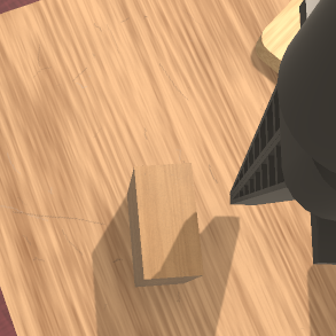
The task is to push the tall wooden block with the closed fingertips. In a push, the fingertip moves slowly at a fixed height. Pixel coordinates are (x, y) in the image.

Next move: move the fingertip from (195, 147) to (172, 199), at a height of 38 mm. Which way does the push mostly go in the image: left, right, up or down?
down

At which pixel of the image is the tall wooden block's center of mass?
(160, 229)

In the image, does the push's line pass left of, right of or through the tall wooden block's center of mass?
Through it

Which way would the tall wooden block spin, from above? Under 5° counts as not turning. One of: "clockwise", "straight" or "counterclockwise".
straight
